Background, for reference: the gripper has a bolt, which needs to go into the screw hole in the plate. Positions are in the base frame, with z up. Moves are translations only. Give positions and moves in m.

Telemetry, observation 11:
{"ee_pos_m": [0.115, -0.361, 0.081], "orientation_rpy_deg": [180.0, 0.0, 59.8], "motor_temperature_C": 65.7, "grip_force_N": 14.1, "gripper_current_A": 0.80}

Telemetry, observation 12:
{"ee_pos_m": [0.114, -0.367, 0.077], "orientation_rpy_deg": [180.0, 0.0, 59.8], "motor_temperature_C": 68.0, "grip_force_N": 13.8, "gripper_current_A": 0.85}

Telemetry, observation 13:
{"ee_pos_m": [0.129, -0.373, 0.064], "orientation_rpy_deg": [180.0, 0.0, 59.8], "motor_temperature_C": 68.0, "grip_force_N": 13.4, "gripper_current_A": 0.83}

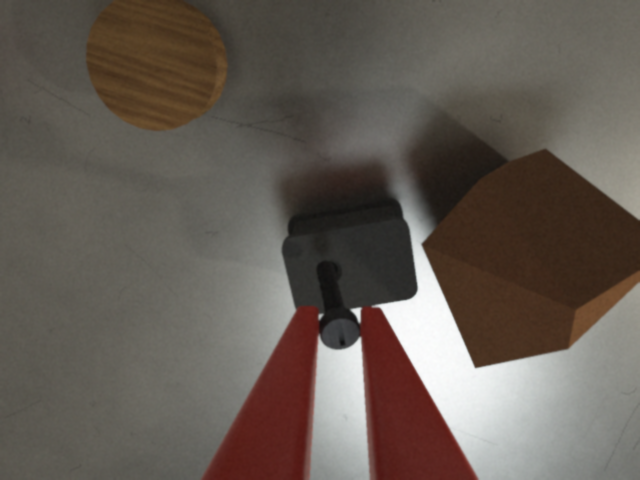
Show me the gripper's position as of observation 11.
[0.115, -0.361, 0.081]

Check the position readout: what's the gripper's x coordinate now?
0.129 m
